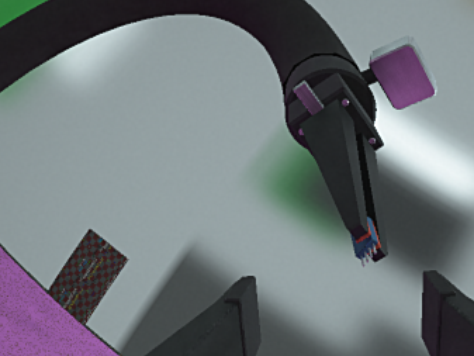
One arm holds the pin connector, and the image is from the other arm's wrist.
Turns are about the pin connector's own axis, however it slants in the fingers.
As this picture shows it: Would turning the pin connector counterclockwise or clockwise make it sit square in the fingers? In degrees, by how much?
19° clockwise
